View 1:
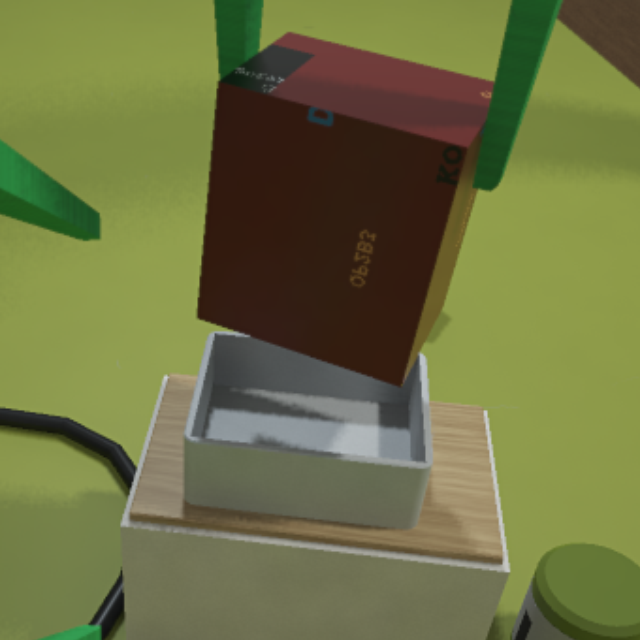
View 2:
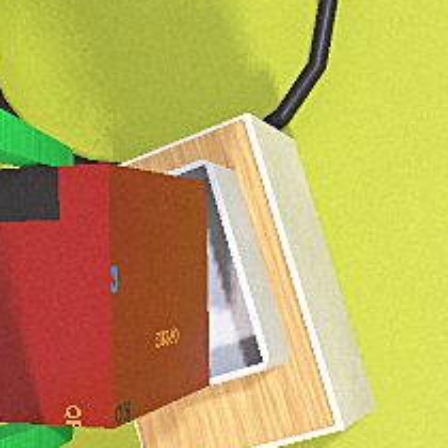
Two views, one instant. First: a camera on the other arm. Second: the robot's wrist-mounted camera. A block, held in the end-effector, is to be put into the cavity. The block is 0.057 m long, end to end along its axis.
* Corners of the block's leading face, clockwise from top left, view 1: (259, 249), (443, 306), (401, 387), (196, 318)
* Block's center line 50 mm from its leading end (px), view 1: (362, 117)
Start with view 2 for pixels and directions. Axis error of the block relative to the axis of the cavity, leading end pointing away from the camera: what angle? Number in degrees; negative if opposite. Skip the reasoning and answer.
1
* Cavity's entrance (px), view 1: (312, 392)
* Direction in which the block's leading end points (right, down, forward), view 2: [0.34, -0.06, 0.94]
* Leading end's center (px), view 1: (323, 312)
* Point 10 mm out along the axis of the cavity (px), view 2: (147, 286)
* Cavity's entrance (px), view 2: (162, 286)
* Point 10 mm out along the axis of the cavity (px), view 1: (316, 362)
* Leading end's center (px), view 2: (136, 284)
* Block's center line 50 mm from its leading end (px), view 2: (40, 294)
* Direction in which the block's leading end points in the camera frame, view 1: [-0.10, 0.75, 0.65]
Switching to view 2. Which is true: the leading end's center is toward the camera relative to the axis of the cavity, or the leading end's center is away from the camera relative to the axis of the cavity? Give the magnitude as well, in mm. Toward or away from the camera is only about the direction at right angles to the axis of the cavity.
Toward, 3 mm
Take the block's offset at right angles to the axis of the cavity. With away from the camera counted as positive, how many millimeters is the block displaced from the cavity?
-3 mm
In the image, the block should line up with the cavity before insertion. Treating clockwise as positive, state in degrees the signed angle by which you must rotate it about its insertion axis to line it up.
-17°
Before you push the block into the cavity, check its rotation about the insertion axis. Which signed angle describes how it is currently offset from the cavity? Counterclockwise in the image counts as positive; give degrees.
-17°
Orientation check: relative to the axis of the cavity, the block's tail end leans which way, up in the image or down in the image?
Down
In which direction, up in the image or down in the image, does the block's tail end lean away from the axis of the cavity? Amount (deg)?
Down, 3 degrees
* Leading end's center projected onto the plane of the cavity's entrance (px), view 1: (314, 386)
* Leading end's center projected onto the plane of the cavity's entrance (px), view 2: (171, 285)
